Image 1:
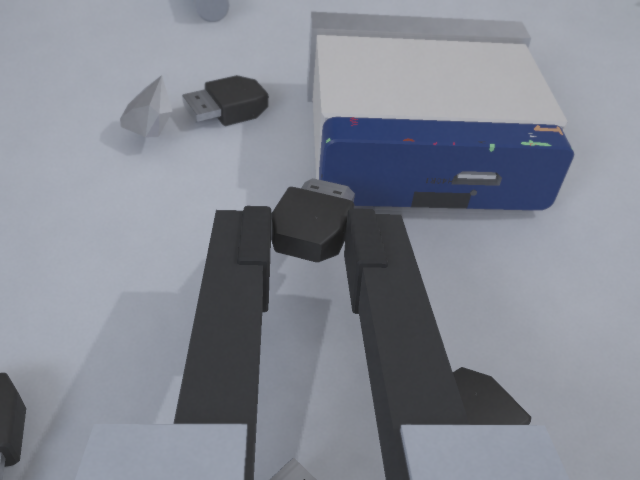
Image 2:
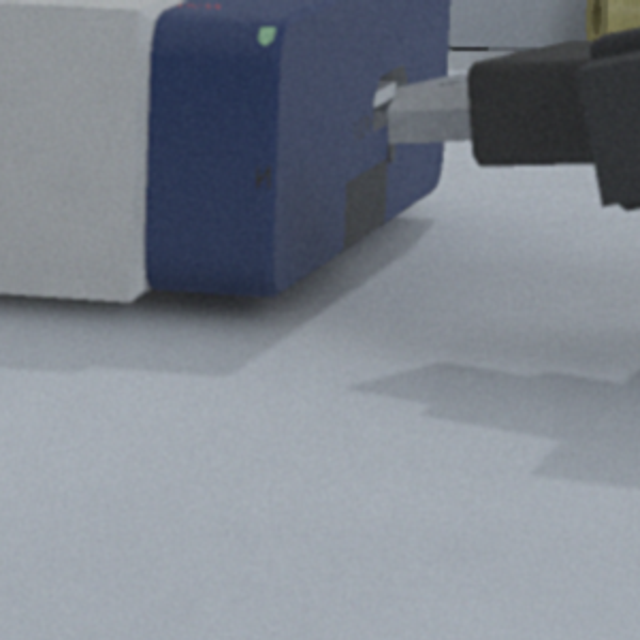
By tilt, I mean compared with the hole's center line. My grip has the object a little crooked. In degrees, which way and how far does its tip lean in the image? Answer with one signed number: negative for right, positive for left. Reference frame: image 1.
-16°

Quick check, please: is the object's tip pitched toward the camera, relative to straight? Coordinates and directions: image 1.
No

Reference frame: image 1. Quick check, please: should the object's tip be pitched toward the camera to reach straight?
Yes

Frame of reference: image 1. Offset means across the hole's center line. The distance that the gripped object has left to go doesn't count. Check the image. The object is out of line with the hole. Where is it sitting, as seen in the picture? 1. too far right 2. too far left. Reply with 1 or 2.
2

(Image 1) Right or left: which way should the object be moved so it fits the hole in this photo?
right

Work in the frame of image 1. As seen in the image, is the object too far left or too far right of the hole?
Too far left

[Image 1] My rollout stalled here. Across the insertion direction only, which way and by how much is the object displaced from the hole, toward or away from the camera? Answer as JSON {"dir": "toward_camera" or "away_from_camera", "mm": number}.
{"dir": "toward_camera", "mm": 18.7}

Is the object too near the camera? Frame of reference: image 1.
Yes

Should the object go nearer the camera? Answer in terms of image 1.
No
